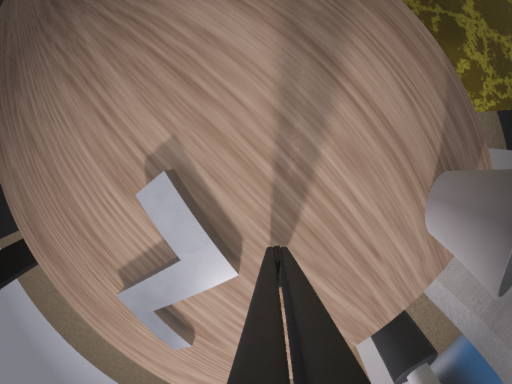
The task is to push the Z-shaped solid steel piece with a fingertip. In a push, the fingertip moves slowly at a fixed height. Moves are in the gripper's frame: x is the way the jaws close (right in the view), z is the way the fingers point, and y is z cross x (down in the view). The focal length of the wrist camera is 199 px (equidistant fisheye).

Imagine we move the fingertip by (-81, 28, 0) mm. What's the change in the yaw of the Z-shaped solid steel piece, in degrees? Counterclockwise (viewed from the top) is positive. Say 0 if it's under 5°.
0
